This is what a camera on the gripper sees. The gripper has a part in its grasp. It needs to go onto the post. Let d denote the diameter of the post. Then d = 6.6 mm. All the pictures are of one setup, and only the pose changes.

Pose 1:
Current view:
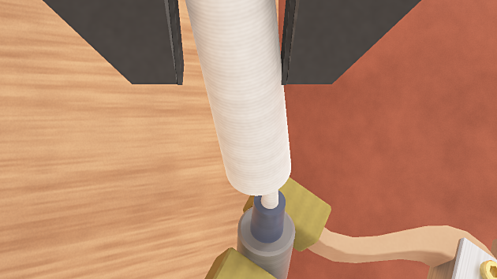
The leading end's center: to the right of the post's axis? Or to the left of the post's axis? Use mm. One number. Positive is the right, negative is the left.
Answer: -2.6

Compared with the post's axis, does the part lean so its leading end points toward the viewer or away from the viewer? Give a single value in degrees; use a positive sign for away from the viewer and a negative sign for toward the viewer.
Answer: 1
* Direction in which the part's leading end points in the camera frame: [0.13, 0.70, 0.71]

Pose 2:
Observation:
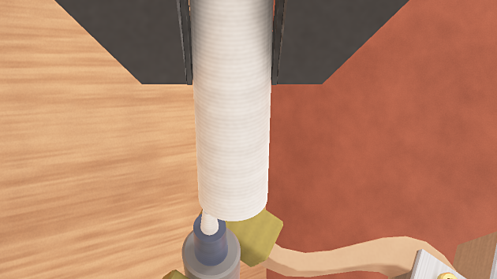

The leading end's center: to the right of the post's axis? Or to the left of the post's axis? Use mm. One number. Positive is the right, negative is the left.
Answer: 4.2

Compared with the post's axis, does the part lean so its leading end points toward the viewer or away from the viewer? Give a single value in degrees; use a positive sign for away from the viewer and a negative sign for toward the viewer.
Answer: -19
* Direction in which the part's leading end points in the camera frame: [0.01, 0.87, 0.50]
